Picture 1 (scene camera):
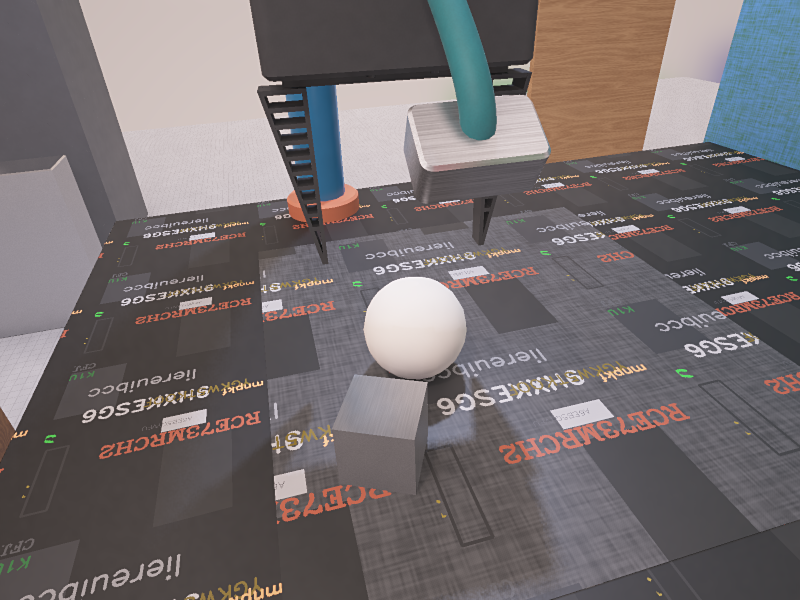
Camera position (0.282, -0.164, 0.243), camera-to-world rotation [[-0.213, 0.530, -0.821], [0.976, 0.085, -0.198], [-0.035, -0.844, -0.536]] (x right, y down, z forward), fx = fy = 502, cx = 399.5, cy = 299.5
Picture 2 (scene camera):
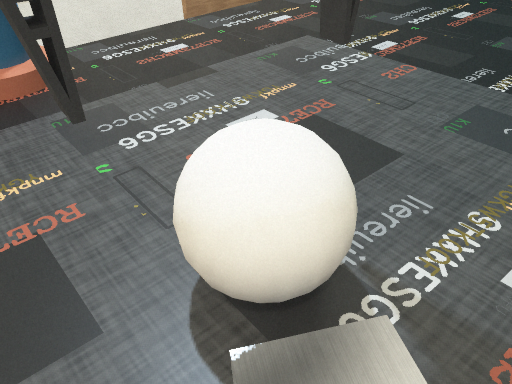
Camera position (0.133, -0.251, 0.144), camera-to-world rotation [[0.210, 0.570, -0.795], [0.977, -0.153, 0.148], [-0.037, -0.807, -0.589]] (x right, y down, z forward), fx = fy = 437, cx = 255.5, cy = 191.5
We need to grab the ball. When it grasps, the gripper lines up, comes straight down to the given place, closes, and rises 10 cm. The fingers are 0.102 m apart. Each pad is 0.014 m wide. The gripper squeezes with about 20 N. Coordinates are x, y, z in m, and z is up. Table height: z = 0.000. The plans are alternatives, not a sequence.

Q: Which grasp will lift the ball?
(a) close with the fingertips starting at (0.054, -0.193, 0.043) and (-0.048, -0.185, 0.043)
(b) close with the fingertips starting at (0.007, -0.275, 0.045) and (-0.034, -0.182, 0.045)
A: (b)
